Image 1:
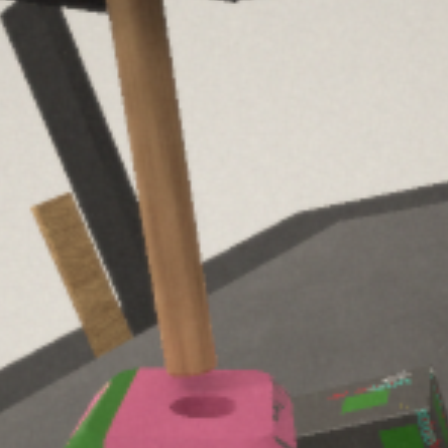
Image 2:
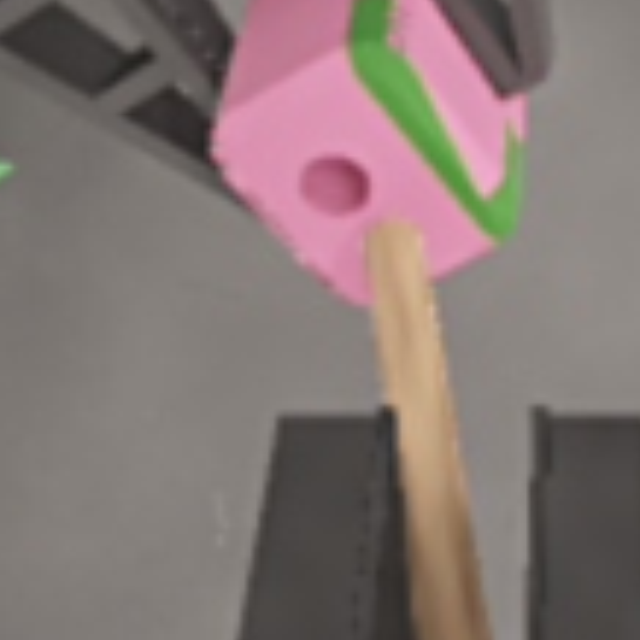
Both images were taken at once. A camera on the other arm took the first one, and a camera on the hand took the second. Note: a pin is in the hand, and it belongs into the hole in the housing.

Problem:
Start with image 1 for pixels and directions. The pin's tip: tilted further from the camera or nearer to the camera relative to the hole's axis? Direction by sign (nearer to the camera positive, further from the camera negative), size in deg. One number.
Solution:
+5
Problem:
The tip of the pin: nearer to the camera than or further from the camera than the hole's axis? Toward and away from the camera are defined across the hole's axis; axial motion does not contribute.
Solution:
Further
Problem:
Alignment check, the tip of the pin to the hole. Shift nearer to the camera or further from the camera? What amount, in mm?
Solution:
Nearer, 5.4 mm
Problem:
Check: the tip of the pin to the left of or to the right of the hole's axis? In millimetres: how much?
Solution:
Left, 0.9 mm
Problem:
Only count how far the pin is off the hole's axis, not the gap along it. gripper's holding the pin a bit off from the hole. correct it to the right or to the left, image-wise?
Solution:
to the right
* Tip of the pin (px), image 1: x=192, y=371
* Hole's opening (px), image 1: x=204, y=406
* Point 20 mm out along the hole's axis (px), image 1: x=201, y=149
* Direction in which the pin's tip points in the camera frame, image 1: [0.14, 0.97, 0.21]
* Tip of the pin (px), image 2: x=391, y=237
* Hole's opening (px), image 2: x=335, y=186
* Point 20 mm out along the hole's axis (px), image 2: x=306, y=356
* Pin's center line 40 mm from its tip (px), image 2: x=450, y=620
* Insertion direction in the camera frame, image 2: [0.00, -0.65, 0.76]
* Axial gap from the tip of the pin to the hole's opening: 1.2 mm
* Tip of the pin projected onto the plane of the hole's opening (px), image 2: x=392, y=227
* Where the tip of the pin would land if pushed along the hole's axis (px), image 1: x=192, y=384
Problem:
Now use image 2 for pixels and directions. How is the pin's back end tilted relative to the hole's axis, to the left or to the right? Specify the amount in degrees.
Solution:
Right, 9°
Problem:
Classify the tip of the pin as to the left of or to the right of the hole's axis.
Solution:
Right
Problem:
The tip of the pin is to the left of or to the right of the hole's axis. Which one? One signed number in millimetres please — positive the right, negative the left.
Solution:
+4.6
